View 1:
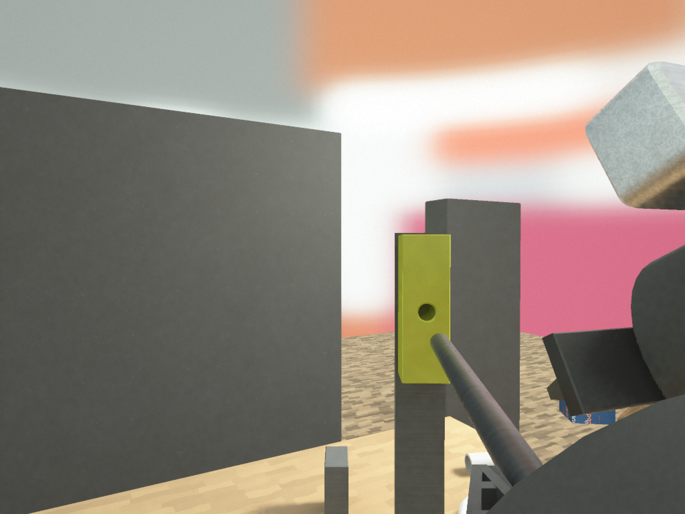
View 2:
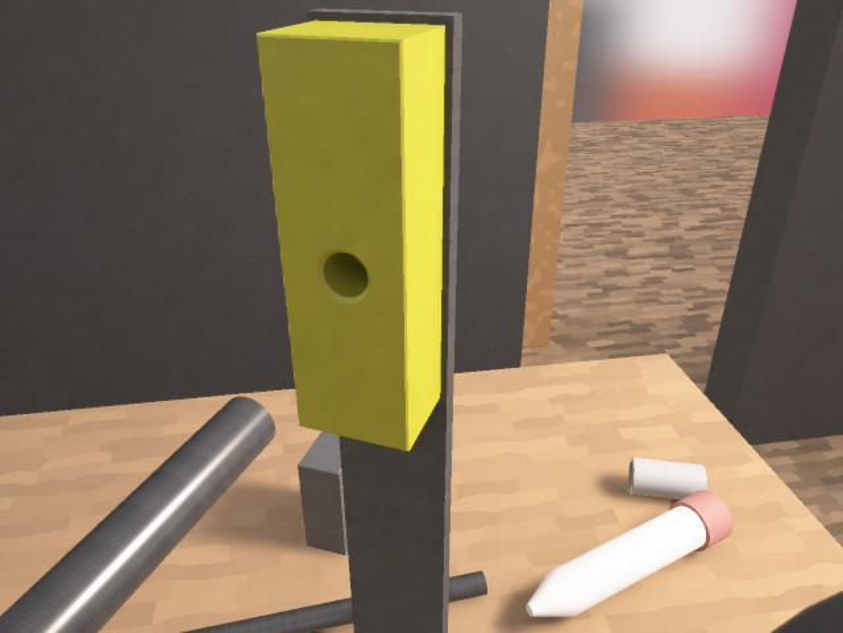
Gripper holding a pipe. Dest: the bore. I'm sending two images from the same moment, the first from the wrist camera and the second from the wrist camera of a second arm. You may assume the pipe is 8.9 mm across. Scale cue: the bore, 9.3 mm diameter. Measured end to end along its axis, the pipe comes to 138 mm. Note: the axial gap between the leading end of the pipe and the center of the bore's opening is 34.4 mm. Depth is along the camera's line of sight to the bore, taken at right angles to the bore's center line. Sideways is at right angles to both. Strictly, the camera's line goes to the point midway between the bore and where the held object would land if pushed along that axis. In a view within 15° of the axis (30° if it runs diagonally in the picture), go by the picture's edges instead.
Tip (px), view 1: x=439, y=342
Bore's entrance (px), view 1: x=427, y=312
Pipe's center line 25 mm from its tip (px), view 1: x=449, y=357
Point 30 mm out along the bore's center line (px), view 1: x=437, y=322
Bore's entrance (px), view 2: x=343, y=277
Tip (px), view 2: x=250, y=420
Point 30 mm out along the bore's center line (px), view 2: x=259, y=357
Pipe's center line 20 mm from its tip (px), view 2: x=162, y=510
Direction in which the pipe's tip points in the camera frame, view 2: [0.37, -0.46, 0.80]
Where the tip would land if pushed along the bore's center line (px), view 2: x=346, y=318
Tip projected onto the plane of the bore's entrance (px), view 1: x=427, y=328
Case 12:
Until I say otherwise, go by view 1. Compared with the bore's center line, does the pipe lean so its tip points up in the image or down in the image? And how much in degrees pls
1° up
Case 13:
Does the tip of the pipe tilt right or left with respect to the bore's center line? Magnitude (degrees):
2° right
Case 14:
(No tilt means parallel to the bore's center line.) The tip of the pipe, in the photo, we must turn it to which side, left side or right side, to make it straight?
left
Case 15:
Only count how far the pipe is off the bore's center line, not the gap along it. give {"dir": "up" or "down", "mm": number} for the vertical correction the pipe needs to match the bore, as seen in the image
{"dir": "up", "mm": 8.7}
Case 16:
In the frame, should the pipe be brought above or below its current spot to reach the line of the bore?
Above
